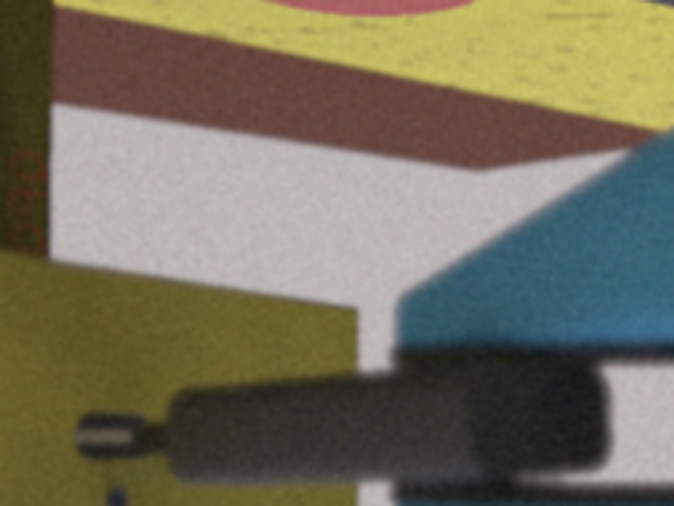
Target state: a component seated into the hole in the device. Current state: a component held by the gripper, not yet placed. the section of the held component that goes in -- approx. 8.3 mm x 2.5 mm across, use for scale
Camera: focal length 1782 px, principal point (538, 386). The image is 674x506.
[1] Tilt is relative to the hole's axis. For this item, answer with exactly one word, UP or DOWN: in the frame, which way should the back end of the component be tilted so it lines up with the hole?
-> DOWN
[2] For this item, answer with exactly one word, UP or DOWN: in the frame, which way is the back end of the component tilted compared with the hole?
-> UP
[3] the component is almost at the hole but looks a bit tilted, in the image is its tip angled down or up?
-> its tip is angled down.
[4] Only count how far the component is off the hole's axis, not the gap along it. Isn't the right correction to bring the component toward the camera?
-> Yes
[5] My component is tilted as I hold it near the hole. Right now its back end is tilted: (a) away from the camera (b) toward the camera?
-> b
